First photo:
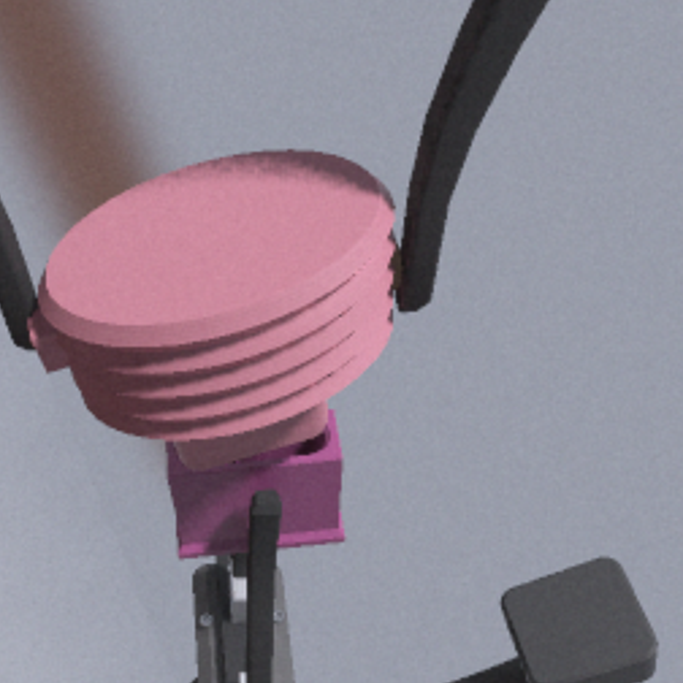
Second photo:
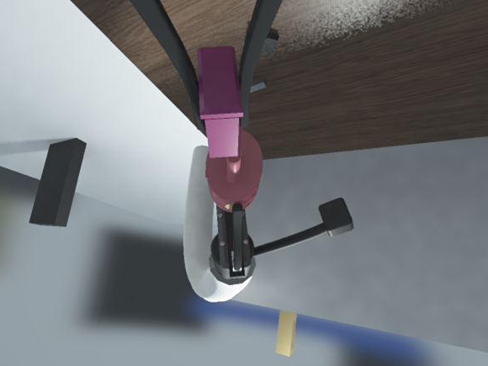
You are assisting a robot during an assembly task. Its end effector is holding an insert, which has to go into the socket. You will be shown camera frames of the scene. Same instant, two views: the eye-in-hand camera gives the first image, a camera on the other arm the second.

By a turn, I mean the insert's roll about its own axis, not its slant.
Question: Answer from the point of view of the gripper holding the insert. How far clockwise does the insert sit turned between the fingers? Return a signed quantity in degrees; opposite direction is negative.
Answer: -9

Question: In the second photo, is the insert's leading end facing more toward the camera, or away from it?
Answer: toward
